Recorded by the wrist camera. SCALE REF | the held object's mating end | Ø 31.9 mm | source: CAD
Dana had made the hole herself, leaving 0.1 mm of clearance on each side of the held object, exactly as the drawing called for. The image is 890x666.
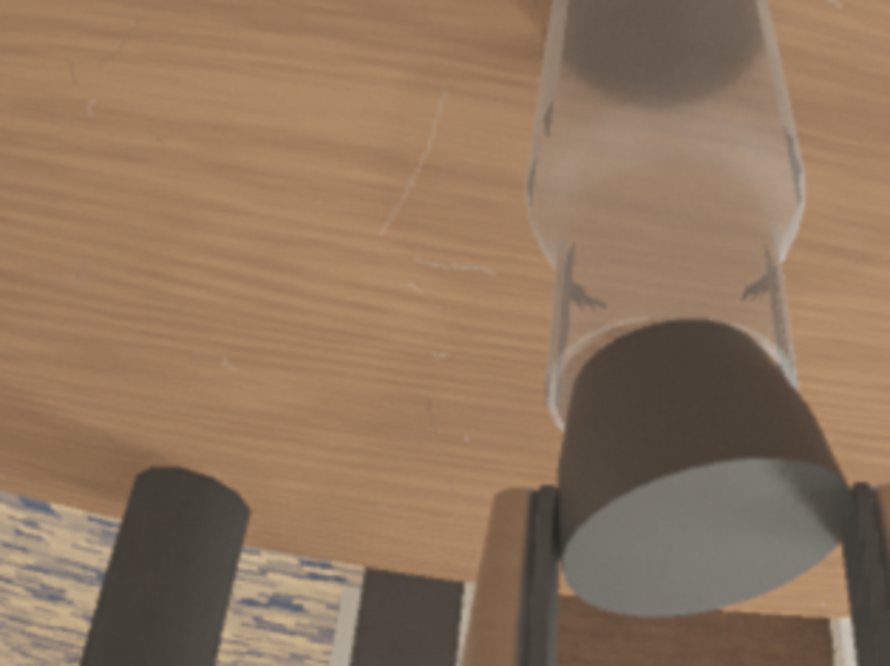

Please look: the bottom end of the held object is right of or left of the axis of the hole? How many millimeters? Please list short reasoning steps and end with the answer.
Leading end at (669, 388), hole at (671, 401)
Gap along the axis ≈ 4.4 mm
Pushed straight in, it lands at (668, 361)
Its miss has a component of 1.8 px left
Scale that way ≈ 7.51 px/mm
Offset = 1.8 / 7.51 = 0.2 mm
Answer: 0.2 mm left
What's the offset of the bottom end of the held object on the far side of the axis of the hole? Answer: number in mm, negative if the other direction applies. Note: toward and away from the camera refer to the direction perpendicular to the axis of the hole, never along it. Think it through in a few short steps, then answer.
Leading end at (669, 388), hole at (671, 401)
Gap along the axis ≈ 4.4 mm
Pushed straight in, it lands at (668, 361)
Its miss has a component of 39.2 px toward the camera
Scale that way ≈ 4.62 px/mm
Offset = 39.2 / 4.62 = 8.5 mm
Answer: -8.5
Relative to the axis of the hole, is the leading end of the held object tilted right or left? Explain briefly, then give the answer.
Leading end at (669, 388)
20 mm back along its center line: (704, 521)
If it were straight, that would be at (672, 526)
The difference has a component of 32.0 px right
At about 8.78 px/mm, that's 32.0 / 8.78 = 3.6 mm
Its back end leans asin(3.6 / 20) = 10° that way, so its leading end points left
Answer: left
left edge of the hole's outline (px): (555, 403)
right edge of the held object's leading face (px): (765, 371)
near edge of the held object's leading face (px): (667, 320)
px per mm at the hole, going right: 7.3
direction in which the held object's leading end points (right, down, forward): [-0.18, -0.70, 0.69]
